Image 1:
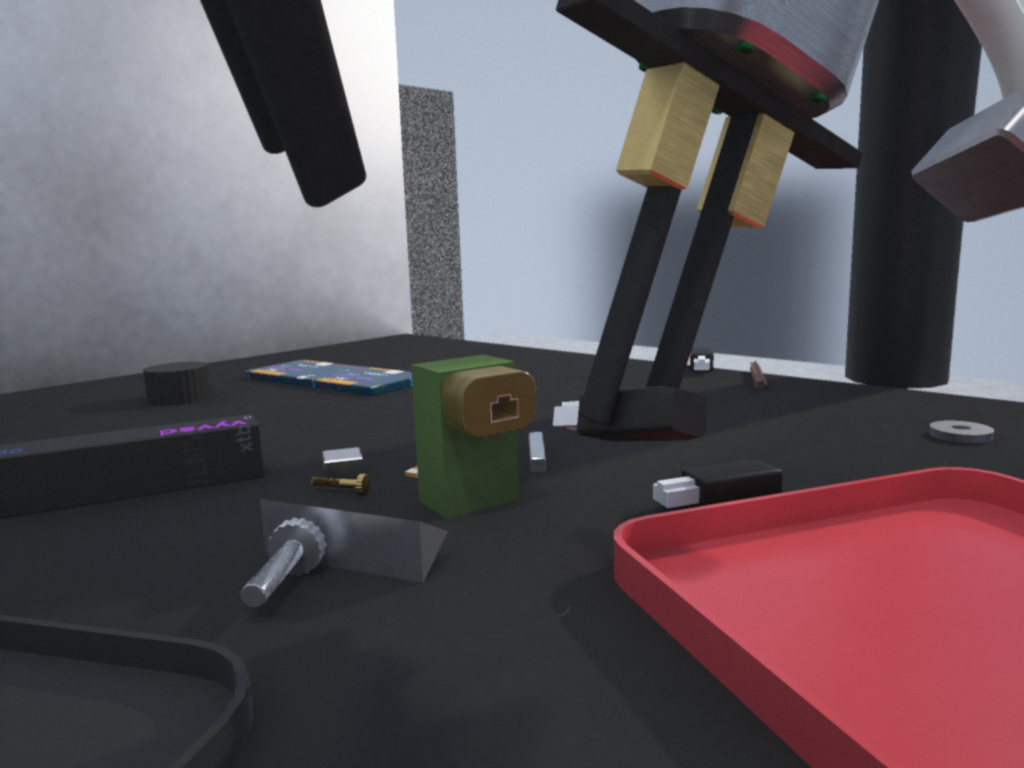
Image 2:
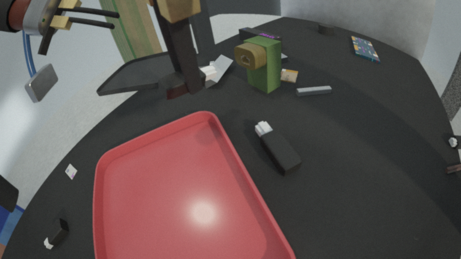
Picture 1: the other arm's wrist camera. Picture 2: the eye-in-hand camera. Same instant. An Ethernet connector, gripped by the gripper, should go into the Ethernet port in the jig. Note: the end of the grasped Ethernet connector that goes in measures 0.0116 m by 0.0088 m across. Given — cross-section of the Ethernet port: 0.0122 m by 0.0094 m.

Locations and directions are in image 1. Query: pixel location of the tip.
(565, 419)

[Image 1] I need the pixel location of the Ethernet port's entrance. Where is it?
(504, 410)

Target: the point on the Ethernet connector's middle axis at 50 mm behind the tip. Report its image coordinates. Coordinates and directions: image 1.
(680, 413)

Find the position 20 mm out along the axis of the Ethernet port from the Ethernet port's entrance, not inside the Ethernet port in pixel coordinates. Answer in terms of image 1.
(533, 419)

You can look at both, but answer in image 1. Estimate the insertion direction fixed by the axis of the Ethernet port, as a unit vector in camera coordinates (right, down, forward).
[-0.55, -0.15, 0.82]

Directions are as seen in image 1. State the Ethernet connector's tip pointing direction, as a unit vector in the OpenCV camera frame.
[-0.63, 0.07, 0.77]

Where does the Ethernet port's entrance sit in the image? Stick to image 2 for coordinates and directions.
(245, 60)

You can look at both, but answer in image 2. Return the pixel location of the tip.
(212, 71)

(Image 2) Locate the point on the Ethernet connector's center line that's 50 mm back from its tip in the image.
(166, 88)

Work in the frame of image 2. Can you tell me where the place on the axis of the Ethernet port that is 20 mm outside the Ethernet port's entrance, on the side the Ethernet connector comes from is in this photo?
(230, 67)

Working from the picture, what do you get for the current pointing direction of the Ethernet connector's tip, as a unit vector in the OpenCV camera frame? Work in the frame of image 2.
[0.72, -0.45, 0.54]

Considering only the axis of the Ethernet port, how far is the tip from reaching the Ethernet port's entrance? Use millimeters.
40.8 mm

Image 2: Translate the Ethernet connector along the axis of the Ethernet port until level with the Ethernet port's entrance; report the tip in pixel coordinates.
(244, 57)

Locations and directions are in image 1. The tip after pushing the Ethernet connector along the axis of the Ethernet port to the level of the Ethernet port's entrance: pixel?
(502, 399)

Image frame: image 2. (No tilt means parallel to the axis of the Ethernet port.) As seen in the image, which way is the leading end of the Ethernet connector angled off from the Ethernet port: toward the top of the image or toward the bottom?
bottom

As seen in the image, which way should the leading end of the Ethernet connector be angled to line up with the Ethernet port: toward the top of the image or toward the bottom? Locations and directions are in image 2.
top

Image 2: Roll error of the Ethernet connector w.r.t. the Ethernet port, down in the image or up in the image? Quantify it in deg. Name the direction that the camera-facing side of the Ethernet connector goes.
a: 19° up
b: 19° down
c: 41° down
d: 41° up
b

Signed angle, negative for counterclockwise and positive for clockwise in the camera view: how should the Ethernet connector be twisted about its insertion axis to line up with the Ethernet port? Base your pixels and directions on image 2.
-19°

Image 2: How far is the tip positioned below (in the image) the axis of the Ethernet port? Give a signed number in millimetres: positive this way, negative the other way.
-4.2

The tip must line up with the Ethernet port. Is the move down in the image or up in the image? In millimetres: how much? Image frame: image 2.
down, 4.2 mm

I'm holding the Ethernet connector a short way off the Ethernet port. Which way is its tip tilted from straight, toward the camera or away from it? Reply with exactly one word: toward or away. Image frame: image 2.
away

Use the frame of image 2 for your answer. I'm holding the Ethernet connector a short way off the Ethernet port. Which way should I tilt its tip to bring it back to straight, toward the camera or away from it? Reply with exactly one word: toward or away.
toward

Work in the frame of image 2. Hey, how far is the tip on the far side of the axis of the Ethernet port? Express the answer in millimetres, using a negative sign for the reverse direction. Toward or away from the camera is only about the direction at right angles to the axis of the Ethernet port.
-1.5

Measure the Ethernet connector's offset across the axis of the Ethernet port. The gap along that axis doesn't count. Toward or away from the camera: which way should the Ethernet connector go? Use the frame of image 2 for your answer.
Away from the camera
